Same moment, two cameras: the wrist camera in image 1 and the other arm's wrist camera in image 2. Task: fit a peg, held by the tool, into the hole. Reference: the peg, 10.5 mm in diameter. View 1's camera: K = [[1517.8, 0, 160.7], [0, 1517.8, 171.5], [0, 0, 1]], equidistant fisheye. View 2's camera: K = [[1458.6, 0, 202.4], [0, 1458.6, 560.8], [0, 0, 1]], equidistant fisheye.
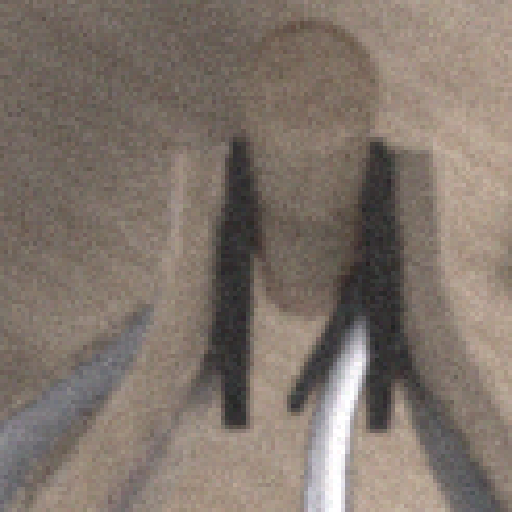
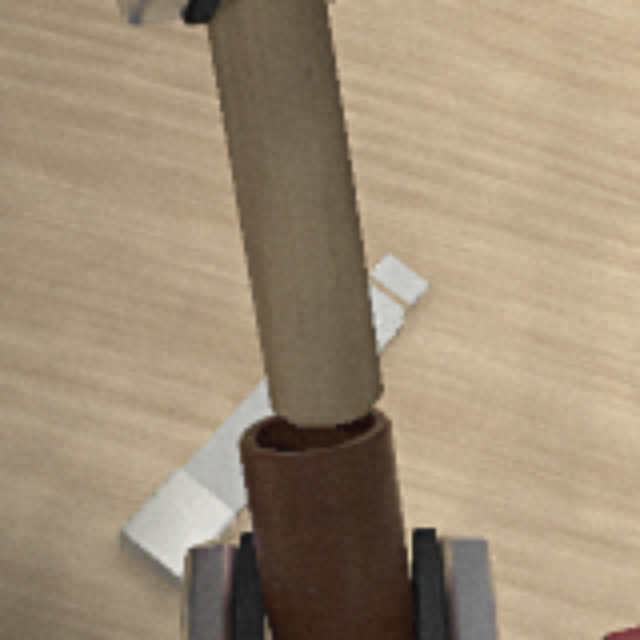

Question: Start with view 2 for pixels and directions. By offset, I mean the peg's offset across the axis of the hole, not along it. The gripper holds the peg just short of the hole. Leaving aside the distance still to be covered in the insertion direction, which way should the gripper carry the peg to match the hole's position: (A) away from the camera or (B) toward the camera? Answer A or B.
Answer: A
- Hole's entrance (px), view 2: [313, 428]
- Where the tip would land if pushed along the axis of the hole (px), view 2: [332, 437]
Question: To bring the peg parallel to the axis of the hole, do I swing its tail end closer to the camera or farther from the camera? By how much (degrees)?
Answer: 0 deg
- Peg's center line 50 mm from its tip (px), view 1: [308, 163]
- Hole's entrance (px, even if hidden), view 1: [307, 222]
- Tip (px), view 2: [329, 411]
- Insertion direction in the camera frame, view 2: [0.17, 0.90, 0.40]
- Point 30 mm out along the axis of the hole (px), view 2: [264, 115]
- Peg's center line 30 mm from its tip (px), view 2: [278, 88]
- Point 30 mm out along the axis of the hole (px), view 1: [307, 173]
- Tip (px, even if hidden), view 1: [308, 249]
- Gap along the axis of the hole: 2.6 mm
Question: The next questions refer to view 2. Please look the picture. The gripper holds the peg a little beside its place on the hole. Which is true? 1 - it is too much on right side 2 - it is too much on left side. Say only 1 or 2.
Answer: 1
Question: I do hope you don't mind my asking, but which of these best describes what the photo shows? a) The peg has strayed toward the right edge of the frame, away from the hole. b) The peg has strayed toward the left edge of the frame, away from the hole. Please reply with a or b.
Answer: a
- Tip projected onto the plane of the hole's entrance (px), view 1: [308, 252]
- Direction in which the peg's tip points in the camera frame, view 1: [0.09, 0.21, 0.97]
